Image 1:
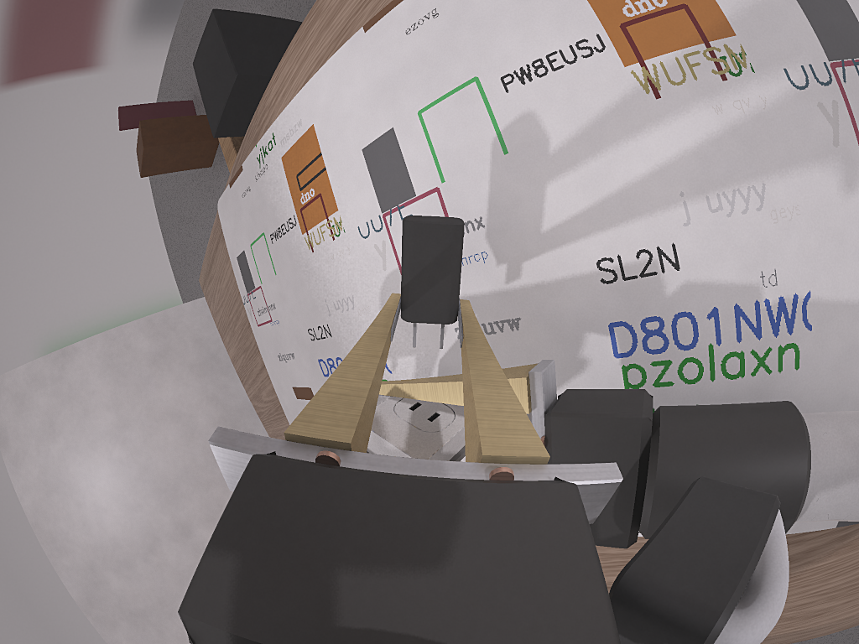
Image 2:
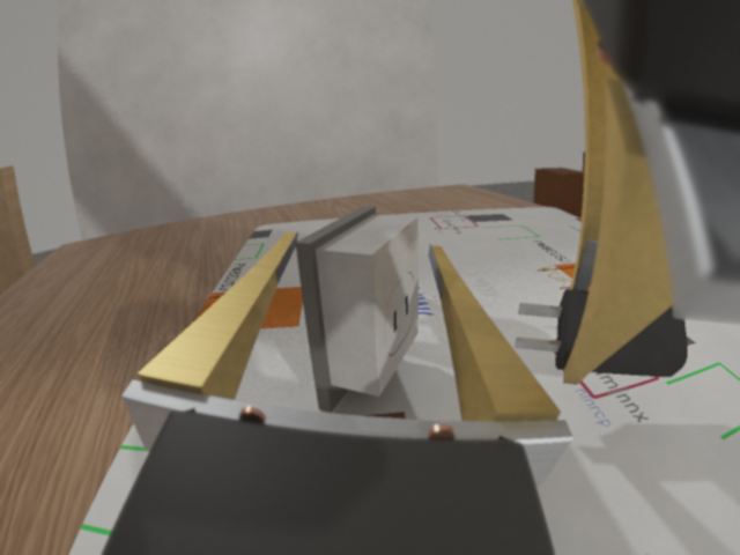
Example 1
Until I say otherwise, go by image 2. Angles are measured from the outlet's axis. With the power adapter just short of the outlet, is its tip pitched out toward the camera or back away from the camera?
Out toward the camera
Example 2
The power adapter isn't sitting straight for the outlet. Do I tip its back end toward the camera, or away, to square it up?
Toward
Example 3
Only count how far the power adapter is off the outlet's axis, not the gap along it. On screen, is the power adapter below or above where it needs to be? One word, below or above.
above
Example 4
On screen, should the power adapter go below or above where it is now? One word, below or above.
below
